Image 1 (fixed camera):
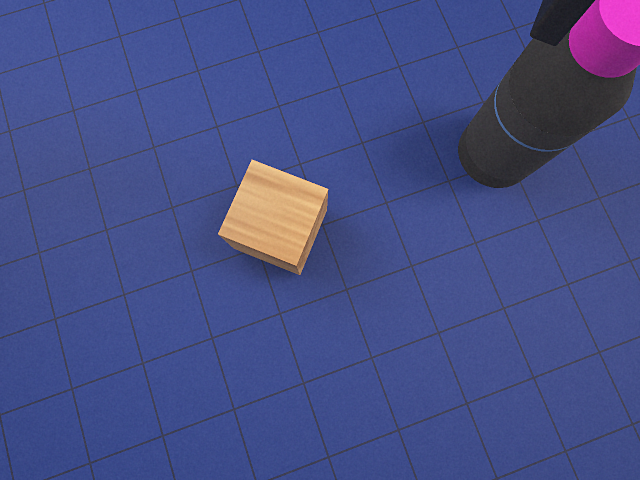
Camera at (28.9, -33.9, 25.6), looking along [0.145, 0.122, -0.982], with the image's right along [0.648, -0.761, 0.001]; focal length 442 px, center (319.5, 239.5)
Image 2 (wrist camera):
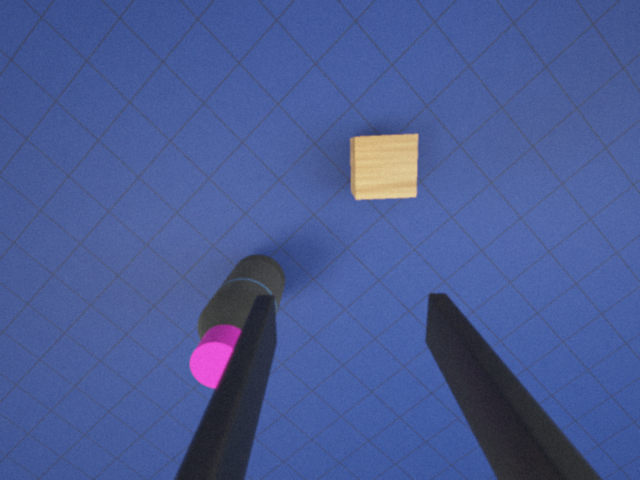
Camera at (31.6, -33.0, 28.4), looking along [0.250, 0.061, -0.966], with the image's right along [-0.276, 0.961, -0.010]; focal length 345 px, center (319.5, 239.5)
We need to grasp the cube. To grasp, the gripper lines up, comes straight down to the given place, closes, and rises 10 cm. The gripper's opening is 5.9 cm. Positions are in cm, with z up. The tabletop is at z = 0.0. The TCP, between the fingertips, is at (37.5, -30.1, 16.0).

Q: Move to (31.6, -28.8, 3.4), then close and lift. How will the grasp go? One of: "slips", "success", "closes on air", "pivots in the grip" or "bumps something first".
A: success
